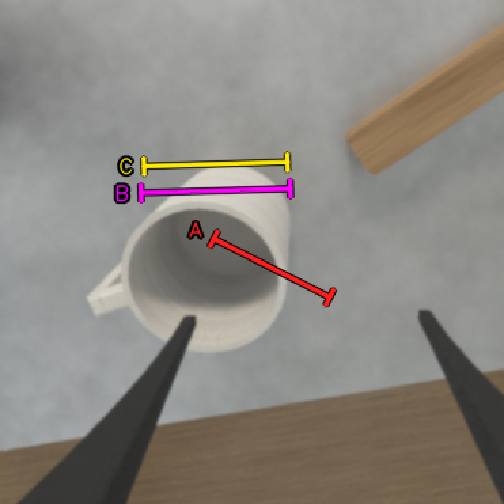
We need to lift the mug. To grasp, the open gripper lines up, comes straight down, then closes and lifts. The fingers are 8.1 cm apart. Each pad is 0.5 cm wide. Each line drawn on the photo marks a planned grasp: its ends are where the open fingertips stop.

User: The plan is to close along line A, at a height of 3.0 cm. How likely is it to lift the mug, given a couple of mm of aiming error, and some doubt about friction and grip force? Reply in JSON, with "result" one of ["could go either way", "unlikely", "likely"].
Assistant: {"result": "likely"}
